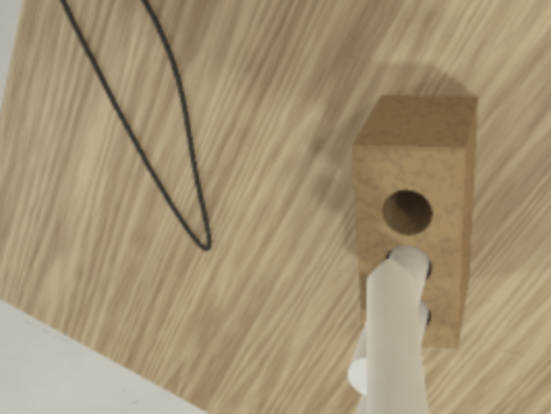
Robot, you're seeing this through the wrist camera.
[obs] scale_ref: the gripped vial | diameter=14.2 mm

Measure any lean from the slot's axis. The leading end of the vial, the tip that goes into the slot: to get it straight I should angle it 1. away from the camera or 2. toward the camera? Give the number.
2
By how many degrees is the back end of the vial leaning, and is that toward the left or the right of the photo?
11°, toward the right.
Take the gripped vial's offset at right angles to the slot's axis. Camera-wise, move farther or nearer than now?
Nearer
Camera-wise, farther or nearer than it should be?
Farther
